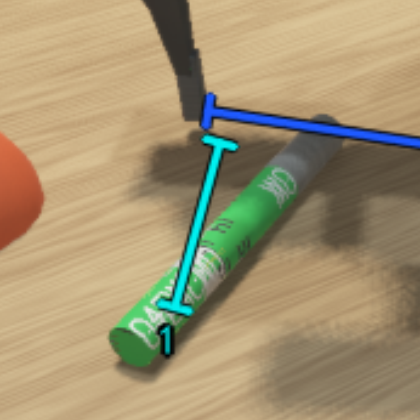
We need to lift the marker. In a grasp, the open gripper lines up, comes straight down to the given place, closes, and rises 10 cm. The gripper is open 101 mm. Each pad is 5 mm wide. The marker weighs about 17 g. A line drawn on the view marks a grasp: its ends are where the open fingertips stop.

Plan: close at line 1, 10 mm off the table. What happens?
A finger hits the marker on the way in.
